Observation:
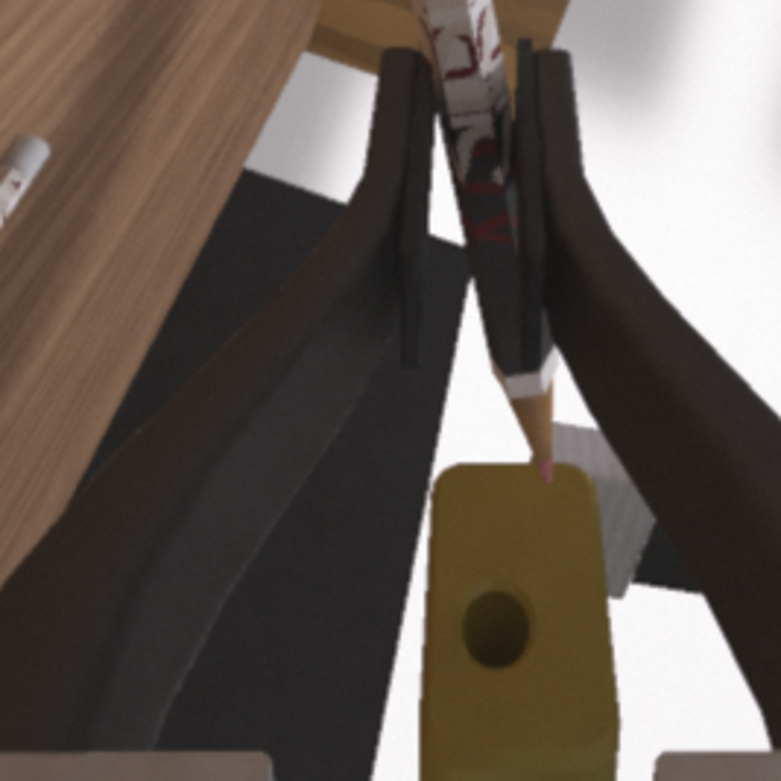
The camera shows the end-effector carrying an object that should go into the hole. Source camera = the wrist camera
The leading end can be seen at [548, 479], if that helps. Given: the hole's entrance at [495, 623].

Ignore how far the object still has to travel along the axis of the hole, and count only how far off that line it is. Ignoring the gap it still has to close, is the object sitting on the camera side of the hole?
Yes
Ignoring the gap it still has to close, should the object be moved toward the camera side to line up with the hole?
No
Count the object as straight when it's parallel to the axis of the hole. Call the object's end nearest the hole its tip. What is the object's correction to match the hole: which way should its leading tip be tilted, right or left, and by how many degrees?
Left, 10.5 degrees
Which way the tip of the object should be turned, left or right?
It should be turned to the left.
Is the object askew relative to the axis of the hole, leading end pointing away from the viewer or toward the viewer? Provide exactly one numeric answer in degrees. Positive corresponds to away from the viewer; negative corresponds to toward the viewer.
1.0
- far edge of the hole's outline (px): [498, 585]
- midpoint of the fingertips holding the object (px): [475, 86]
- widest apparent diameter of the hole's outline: 78 px
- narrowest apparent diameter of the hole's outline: 68 px
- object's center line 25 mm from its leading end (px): [514, 311]
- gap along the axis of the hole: 27.4 mm
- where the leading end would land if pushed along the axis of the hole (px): [540, 645]
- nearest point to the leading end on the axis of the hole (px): [500, 459]
